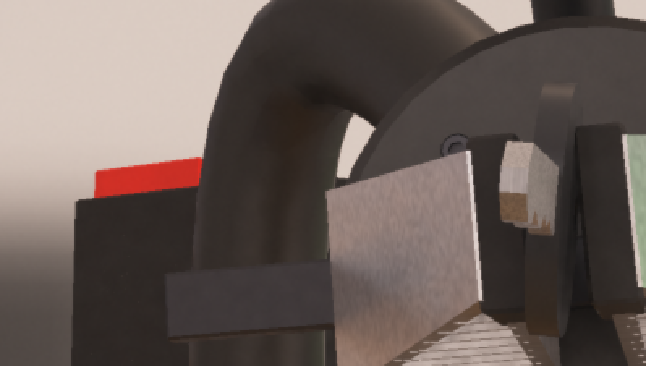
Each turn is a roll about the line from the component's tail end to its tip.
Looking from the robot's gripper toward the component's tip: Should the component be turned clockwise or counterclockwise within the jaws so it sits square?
clockwise
